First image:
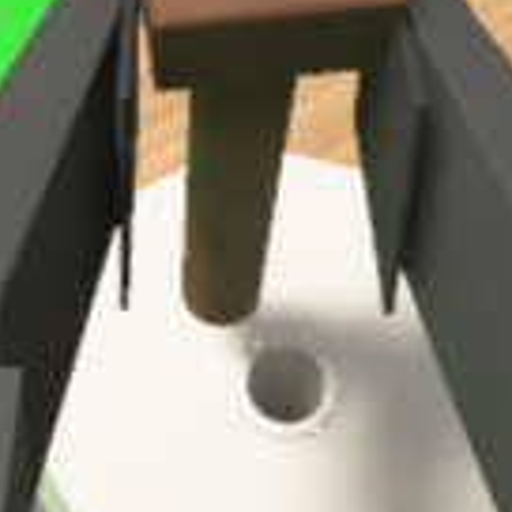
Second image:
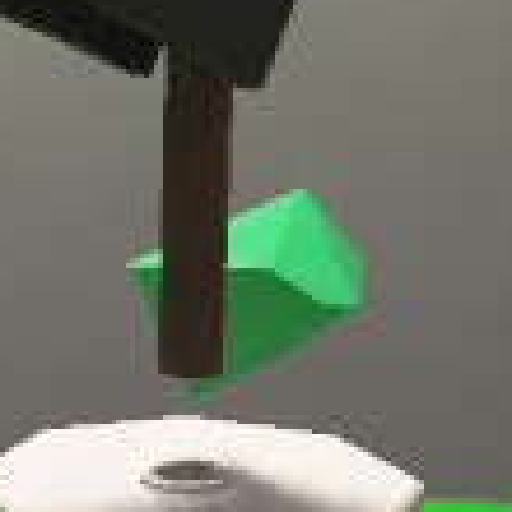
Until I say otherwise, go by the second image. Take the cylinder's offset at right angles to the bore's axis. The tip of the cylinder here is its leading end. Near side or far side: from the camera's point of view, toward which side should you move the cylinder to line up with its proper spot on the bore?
Near side
